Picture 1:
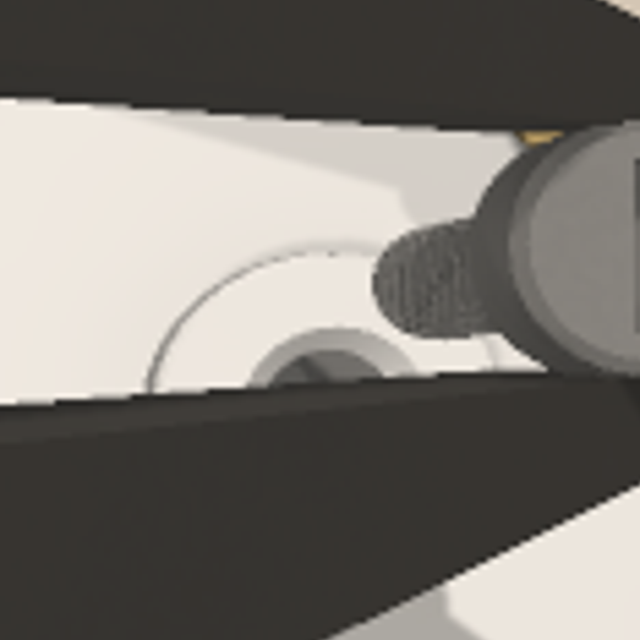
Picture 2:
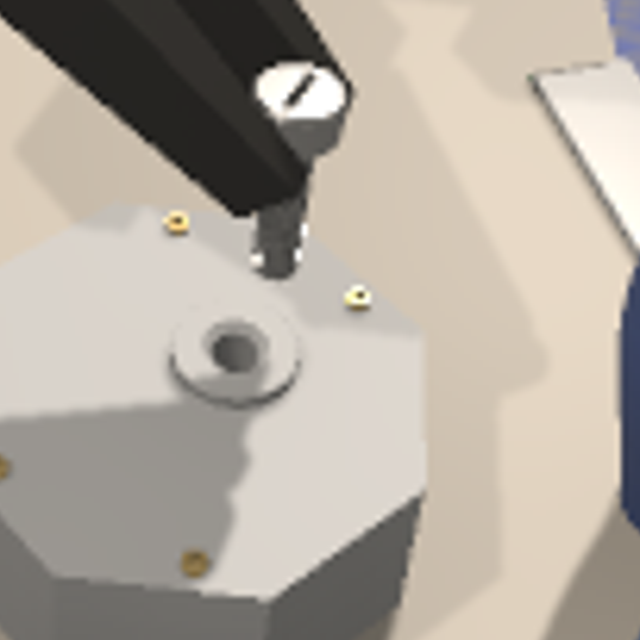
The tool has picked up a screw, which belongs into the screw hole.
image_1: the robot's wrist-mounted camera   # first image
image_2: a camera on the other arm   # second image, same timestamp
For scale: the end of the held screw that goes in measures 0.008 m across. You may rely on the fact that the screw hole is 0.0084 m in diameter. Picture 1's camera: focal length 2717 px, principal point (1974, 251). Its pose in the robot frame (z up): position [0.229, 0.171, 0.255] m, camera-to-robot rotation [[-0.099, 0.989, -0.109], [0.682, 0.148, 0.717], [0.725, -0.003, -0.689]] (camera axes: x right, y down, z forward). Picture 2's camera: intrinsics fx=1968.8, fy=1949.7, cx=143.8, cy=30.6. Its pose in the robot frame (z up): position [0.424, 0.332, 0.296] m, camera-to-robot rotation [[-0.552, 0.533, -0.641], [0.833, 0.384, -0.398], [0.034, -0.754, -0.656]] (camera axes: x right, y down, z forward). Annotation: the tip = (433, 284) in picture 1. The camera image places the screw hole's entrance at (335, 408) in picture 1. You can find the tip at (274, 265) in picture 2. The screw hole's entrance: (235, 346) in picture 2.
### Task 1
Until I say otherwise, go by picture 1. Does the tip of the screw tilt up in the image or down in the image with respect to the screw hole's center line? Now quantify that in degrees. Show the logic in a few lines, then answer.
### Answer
Tip at (433, 284)
30 mm back along its center line: (597, 255)
If it were straight, that would be at (596, 286)
The difference has a component of 31.2 px up in the image
At about 16.31 px/mm, that's 31.2 / 16.31 = 1.9 mm
Its tail end leans asin(1.9 / 30) = 4° that way, so its tip points down in the image
Final answer: down, 4°

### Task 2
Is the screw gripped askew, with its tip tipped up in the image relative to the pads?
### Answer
no

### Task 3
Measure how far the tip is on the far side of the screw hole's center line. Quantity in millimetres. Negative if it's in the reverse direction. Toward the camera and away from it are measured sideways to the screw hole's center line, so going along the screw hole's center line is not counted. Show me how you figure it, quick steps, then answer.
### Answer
Picture 1: tip at (433, 284), screw hole at (335, 408)
Picture 2: tip at (274, 265), screw hole at (235, 346)
Let g be the gap along the axis, d the offset away from picture 1's camera, and s the offset downward in picture 1
s ≈ -9.1 mm
In picture 1 it looks 4.3 mm out along the axis: 0.27 g + 0.96 d + 0.07 s = 4.3
In picture 2 it looks 14.1 mm out along the axis: 0.64 g - 0.31 d - 0.7 s = 14.1
Solving: g = 12.8 mm, d = 1.5 mm
Final answer: 1.5
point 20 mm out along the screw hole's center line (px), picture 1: (428, 419)
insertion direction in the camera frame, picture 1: [-0.72, 0.00, 0.69]
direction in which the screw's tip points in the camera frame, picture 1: [-0.73, 0.07, 0.69]
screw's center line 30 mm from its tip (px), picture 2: (294, 132)
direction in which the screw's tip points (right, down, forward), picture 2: [-0.06, 0.79, 0.61]
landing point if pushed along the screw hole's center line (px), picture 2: (268, 315)
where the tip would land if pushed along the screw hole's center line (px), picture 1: (373, 283)
